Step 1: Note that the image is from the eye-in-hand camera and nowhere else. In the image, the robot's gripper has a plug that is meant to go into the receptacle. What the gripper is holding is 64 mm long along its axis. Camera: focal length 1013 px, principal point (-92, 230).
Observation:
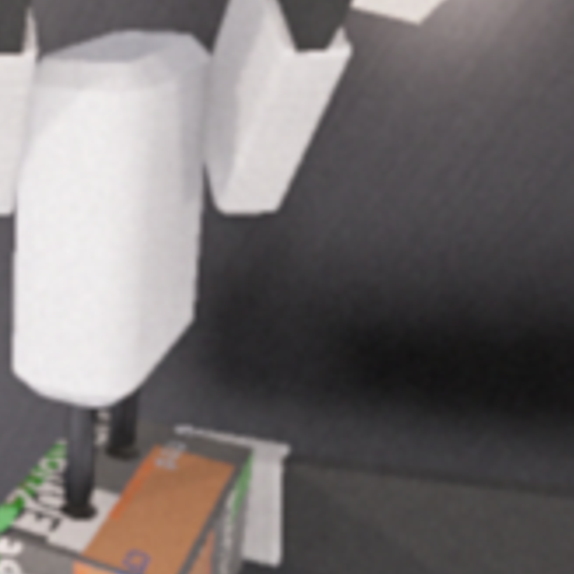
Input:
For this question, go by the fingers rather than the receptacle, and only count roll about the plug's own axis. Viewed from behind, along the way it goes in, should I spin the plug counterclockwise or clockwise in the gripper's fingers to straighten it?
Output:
counterclockwise
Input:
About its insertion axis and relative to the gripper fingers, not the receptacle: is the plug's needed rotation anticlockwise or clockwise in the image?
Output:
anticlockwise
